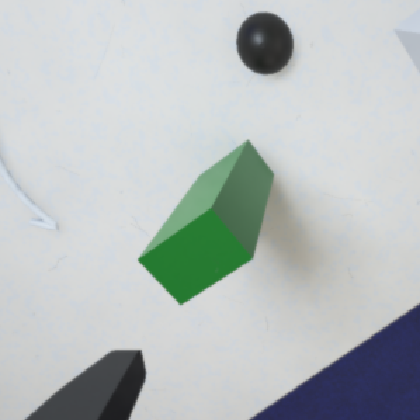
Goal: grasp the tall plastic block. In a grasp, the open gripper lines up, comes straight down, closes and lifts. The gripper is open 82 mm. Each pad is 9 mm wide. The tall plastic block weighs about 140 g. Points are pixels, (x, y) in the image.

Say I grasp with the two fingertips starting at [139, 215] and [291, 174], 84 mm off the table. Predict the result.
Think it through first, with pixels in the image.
Way in: clear.
The fingers overlap it by 46 mm from their tips.
They meet a corner or a slope.
That's too steep for friction to hold.
Answer: It slips out as the fingers close.
